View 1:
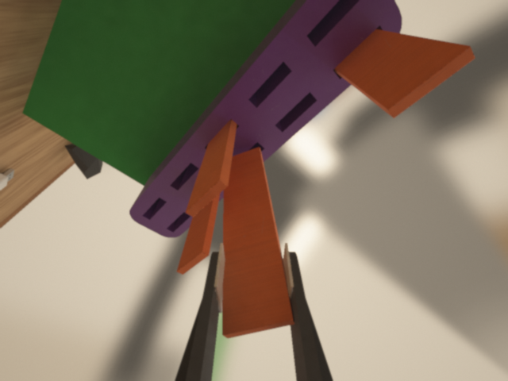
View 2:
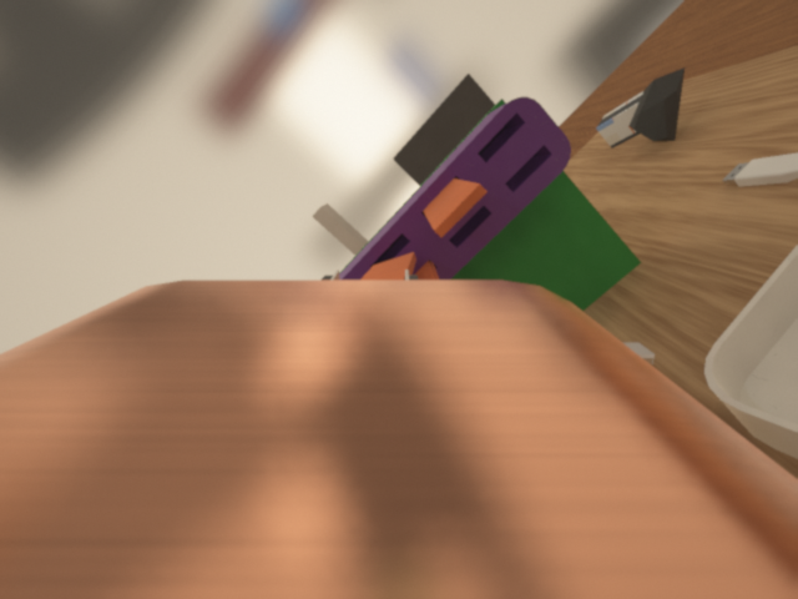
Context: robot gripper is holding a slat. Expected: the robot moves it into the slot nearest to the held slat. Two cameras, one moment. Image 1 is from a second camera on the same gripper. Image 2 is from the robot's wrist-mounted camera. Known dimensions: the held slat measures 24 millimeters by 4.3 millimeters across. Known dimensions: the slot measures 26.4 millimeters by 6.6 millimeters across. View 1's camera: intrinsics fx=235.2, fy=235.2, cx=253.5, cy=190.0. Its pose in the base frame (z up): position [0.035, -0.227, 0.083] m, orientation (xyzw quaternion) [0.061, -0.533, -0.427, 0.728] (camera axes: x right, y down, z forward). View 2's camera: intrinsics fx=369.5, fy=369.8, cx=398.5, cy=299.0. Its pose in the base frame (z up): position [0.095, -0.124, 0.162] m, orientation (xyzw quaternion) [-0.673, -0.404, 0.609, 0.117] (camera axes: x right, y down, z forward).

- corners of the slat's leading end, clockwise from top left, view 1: (223, 159), (259, 146), (261, 152), (226, 164)
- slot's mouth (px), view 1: (247, 158)
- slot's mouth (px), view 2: (390, 253)

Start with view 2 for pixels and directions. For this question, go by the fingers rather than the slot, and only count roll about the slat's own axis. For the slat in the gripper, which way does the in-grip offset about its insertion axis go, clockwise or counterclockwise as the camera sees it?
counterclockwise

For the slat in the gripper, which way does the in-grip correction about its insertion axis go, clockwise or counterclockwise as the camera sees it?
clockwise
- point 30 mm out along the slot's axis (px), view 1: (245, 185)

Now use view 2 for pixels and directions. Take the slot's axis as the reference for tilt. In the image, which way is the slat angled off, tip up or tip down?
Tip down

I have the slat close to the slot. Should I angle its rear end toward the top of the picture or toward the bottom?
Bottom
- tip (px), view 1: (242, 155)
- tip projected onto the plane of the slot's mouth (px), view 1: (242, 153)
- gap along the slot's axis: 3.4 mm

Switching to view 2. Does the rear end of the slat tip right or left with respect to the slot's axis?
left

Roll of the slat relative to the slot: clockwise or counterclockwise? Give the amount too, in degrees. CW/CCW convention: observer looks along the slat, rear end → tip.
clockwise, 27 deg
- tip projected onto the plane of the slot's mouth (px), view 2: (394, 260)
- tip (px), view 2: (394, 262)
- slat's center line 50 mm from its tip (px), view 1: (248, 214)

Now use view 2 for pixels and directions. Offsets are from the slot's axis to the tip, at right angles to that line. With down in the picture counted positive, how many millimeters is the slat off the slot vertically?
4.0 mm

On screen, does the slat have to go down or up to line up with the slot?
Up
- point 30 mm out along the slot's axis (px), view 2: (388, 267)
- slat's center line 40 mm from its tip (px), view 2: (386, 276)
